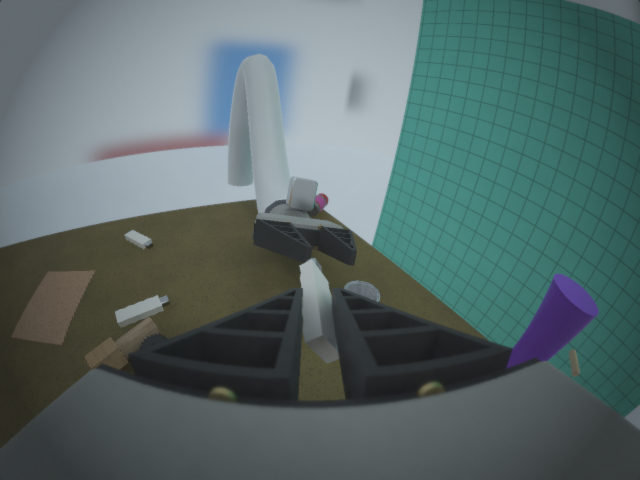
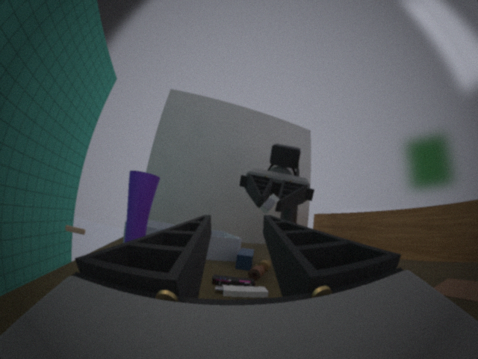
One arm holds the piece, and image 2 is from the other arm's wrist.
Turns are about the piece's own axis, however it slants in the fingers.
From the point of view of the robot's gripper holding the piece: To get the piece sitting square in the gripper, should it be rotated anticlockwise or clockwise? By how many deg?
31 degrees clockwise
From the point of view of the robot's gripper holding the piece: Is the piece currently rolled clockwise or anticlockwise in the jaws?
Anticlockwise
